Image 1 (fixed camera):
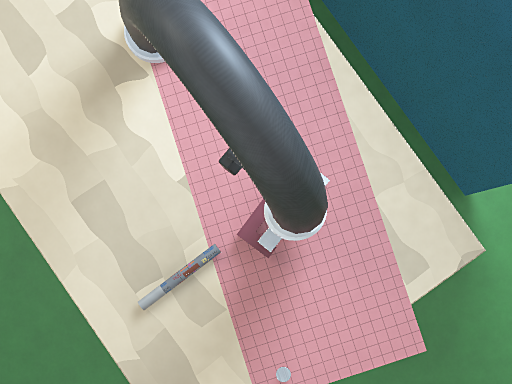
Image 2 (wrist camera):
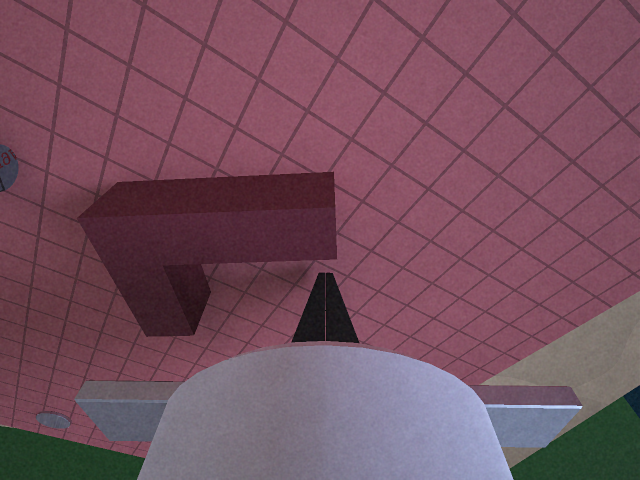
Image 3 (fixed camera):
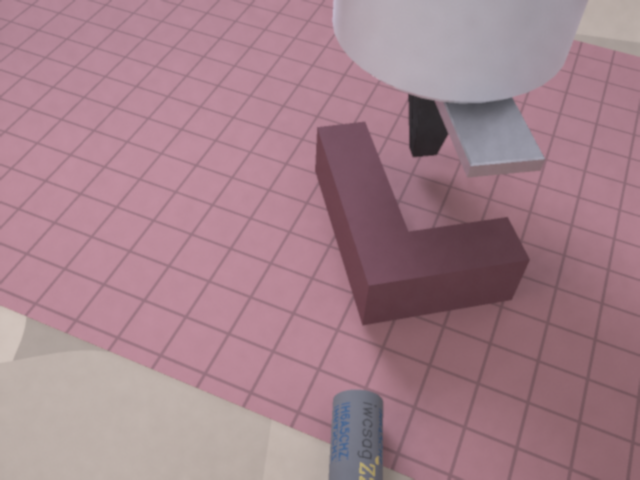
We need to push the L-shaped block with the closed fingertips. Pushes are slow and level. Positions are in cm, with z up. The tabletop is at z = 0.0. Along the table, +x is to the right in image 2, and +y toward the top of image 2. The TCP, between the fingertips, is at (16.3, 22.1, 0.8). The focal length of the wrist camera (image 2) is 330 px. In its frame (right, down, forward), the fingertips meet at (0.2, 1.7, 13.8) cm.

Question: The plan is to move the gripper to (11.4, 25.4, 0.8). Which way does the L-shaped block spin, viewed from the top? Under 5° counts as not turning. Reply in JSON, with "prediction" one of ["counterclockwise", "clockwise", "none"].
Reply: {"prediction": "counterclockwise"}

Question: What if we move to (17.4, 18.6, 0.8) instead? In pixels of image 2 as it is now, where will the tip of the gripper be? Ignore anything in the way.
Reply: (348, 335)

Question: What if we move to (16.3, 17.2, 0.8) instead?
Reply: (324, 351)
